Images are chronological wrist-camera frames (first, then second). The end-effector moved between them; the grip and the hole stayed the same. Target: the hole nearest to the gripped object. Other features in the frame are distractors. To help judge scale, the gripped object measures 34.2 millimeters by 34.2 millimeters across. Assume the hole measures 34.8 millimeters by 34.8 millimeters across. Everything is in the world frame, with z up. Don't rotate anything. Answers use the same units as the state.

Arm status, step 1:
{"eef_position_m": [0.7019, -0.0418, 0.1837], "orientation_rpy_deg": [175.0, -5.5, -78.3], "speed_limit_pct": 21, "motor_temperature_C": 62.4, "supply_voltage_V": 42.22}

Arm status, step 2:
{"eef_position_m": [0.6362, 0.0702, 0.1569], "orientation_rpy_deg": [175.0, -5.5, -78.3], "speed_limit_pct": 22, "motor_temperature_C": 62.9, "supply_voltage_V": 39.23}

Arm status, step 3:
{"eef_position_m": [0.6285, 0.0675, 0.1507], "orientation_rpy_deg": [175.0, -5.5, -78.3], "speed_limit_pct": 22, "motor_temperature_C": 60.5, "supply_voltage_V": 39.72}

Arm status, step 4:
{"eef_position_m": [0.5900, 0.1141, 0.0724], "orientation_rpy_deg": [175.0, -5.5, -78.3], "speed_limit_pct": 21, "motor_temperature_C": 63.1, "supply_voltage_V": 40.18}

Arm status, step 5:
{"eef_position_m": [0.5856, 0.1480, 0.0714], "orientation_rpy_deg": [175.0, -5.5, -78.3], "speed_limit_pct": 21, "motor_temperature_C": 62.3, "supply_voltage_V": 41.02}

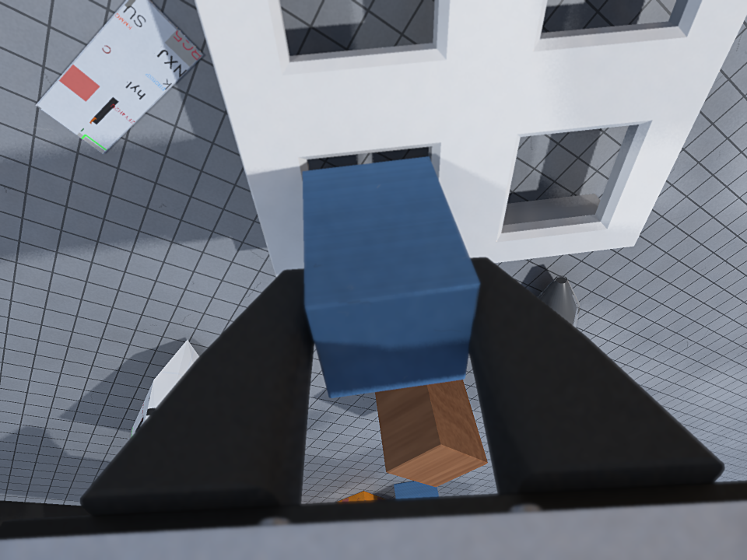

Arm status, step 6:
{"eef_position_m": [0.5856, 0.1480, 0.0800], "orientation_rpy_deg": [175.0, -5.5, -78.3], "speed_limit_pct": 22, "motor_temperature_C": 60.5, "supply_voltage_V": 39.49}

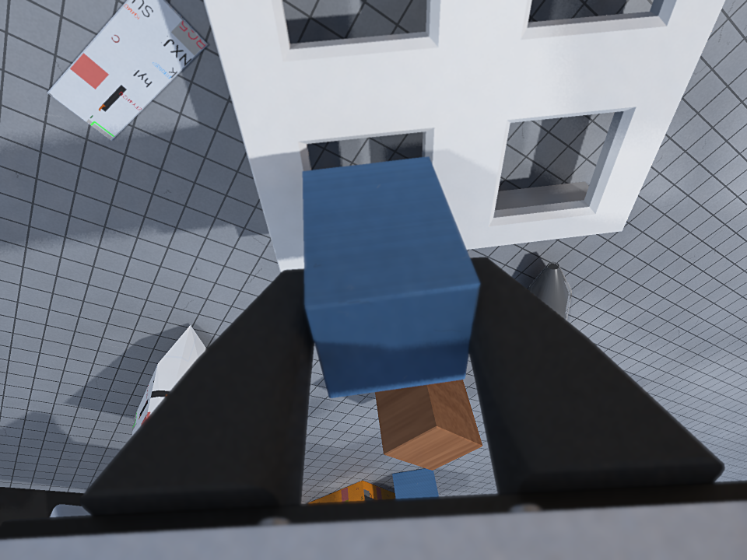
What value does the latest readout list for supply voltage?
39.49 V
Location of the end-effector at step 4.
[0.5900, 0.1141, 0.0724]
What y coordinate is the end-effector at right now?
0.1480 m
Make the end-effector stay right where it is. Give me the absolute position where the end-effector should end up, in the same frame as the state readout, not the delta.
[0.5856, 0.1480, 0.0800]
